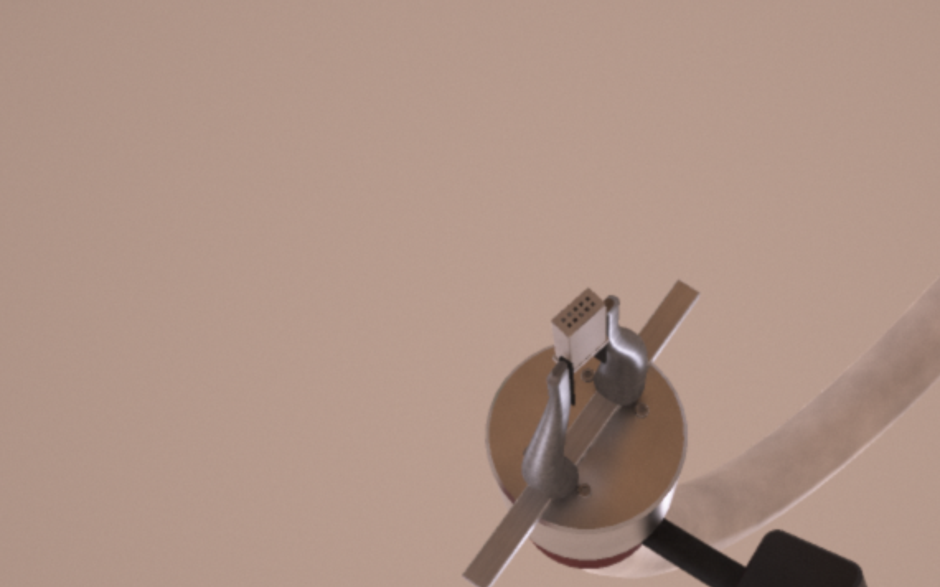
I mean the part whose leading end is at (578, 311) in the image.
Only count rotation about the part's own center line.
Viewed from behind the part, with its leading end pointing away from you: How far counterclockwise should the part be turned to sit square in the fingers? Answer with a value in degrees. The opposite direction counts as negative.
-11
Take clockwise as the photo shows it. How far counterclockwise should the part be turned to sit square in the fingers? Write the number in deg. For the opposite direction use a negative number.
11
